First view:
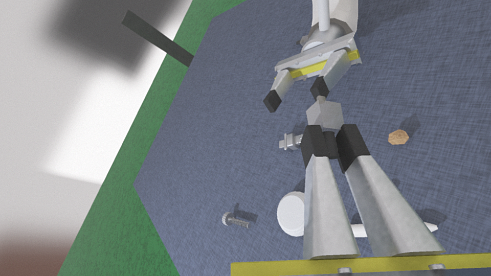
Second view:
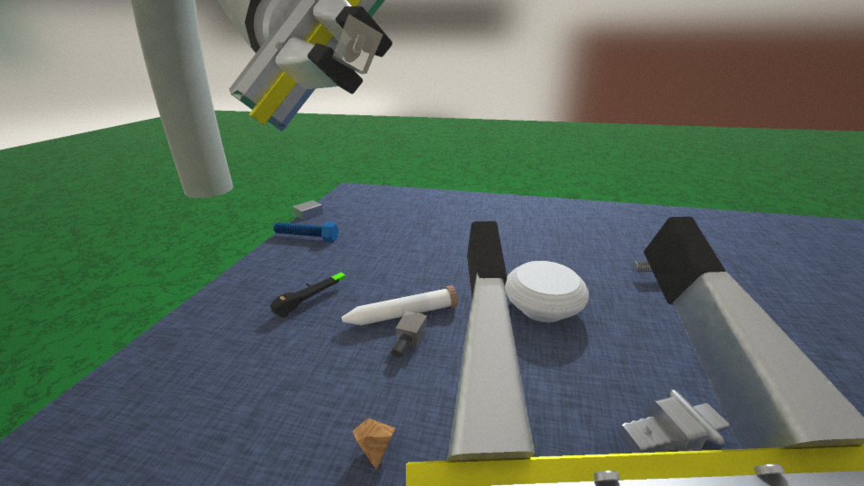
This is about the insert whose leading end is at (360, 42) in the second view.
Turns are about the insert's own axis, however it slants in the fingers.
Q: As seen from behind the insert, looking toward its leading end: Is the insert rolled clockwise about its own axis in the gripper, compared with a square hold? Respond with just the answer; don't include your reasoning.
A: yes
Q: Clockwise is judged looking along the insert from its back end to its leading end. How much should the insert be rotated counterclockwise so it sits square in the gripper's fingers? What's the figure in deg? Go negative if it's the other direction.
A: 16
